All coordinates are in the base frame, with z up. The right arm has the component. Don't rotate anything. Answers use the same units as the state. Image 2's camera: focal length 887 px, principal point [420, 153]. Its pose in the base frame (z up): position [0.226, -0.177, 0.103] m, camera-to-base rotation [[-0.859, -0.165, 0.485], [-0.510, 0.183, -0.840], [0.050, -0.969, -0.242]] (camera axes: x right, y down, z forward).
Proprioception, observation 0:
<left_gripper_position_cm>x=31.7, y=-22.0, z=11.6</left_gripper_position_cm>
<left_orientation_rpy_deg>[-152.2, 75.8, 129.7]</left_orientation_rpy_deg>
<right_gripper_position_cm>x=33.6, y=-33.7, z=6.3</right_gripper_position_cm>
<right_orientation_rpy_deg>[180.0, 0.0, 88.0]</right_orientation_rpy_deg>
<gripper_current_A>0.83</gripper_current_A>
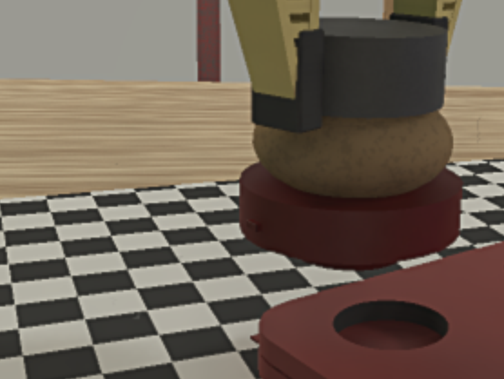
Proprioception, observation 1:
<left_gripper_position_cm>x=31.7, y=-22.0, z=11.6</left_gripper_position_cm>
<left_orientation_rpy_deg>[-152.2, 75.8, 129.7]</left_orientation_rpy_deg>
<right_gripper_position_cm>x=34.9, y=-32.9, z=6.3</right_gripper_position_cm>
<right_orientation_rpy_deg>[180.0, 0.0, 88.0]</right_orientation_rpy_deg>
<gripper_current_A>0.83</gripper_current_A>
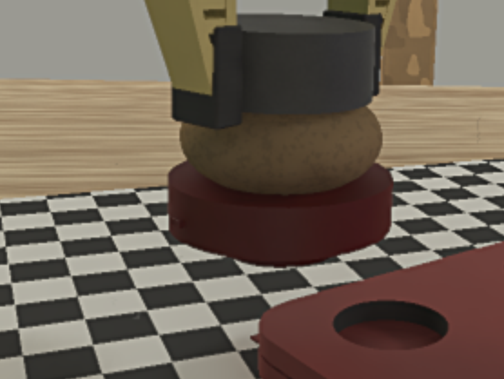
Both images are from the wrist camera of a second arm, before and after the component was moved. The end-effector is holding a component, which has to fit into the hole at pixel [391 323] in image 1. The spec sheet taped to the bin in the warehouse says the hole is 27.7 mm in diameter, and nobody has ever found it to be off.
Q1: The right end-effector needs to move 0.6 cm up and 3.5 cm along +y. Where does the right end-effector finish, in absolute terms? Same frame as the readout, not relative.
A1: x=34.9, y=-29.4, z=6.9
